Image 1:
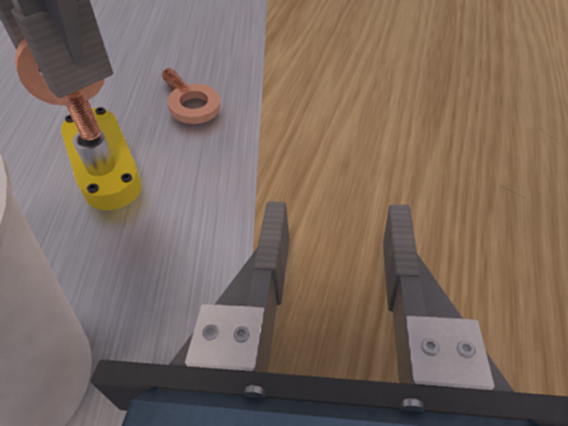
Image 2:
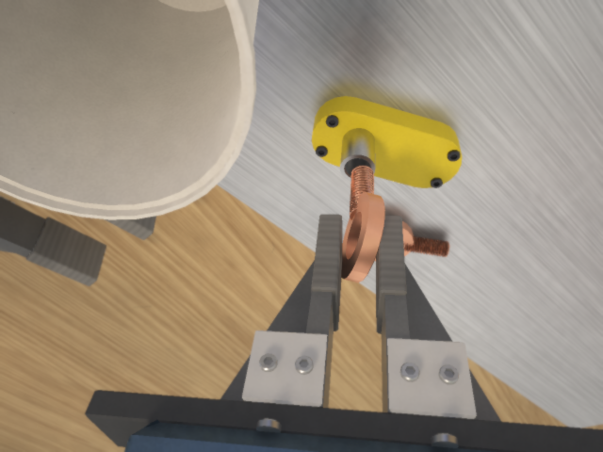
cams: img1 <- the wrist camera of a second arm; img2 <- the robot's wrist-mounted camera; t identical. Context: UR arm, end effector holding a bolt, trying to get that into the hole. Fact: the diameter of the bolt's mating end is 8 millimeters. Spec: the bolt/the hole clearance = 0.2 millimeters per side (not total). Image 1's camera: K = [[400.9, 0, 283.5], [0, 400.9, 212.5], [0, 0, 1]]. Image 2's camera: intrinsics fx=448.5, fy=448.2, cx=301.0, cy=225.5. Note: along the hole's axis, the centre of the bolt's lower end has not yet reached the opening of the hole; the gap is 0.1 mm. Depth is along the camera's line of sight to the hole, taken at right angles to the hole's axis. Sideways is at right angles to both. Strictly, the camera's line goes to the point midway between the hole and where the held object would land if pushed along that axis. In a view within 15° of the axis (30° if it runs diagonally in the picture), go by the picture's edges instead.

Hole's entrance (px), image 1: [88, 138]
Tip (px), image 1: [90, 133]
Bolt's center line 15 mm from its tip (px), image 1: [77, 103]
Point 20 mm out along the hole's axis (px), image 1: [70, 97]
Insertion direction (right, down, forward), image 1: [-0.06, 0.59, 0.81]
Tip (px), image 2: [362, 173]
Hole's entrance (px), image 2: [357, 168]
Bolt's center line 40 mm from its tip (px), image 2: [360, 262]
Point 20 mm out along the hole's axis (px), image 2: [356, 208]
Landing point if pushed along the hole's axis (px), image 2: [362, 173]
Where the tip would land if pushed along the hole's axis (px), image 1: [91, 134]
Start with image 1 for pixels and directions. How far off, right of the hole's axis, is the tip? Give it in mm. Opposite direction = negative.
2
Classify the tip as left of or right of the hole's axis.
Right
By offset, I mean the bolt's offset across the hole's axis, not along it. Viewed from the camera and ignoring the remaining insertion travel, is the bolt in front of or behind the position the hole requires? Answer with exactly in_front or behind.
behind
